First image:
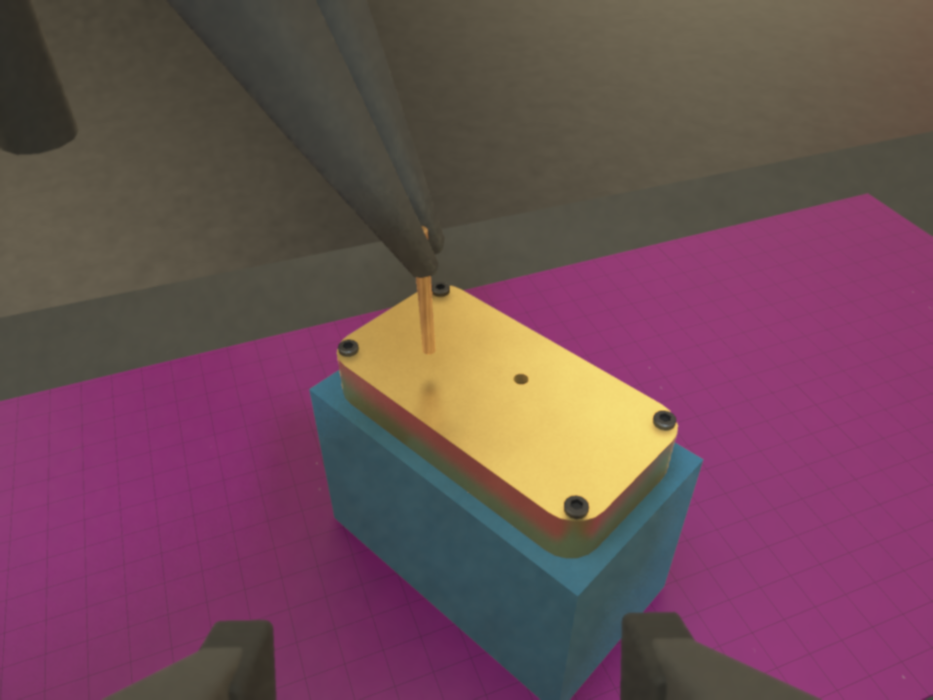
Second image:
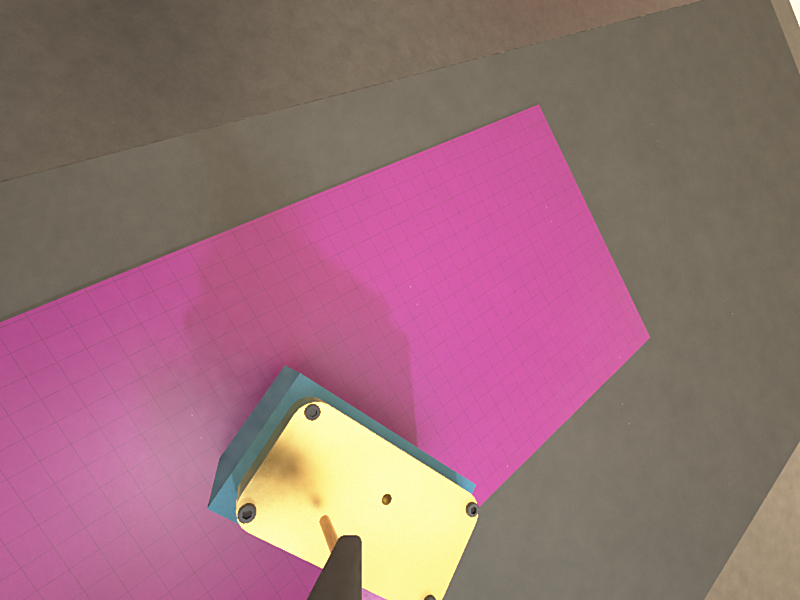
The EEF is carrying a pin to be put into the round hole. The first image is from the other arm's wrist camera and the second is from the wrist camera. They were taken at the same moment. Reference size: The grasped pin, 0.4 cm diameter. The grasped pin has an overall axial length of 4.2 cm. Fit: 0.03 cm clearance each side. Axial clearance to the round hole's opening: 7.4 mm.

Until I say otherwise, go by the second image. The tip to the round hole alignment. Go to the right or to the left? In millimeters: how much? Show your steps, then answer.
Tip at (324, 520), round hole at (386, 499)
Gap along the axis ≈ 7.4 mm
Pushed straight in, it lands at (320, 512)
Its miss has a component of 67.0 px to the left
Scale that way ≈ 2.4 px/mm
Offset = 67.0 / 2.4 = 27.9 mm
=> 27.9 mm right
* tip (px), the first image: (429, 351)
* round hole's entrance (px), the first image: (521, 379)
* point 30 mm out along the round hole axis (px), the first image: (525, 300)
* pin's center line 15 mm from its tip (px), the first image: (426, 311)
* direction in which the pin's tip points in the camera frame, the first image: [0.03, 0.77, 0.63]
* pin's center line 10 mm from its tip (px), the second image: (329, 531)
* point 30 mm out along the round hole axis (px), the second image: (417, 532)
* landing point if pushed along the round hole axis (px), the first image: (430, 369)
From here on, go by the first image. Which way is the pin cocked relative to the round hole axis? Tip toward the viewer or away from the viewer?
toward
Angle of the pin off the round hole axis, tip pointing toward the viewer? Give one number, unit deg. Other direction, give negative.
3
